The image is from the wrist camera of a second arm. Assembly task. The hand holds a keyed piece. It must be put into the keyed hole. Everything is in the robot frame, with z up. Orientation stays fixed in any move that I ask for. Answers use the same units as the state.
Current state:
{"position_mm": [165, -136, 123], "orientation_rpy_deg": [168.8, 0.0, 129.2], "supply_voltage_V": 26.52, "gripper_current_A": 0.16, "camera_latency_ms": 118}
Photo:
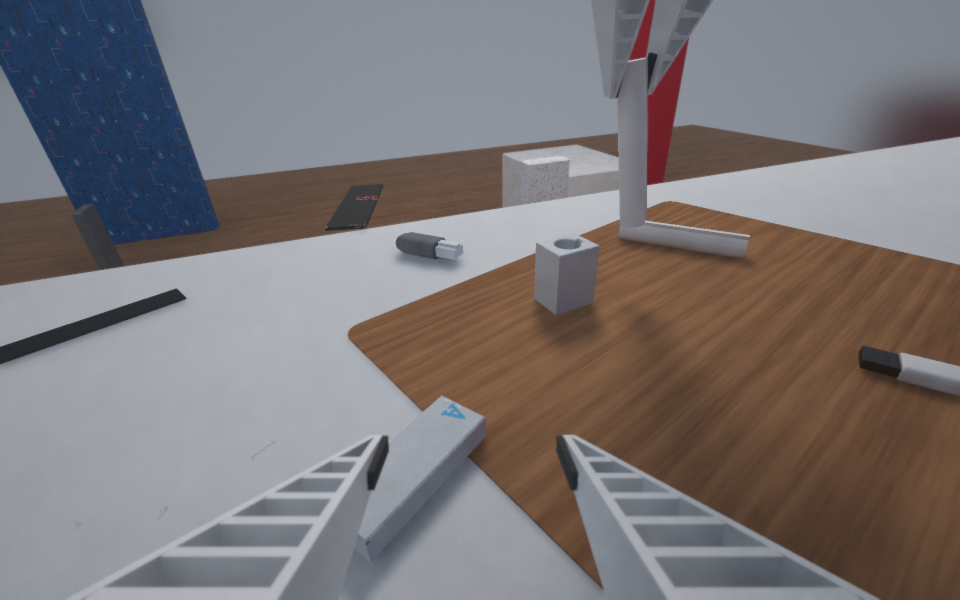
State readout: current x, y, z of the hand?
[165, -136, 123]
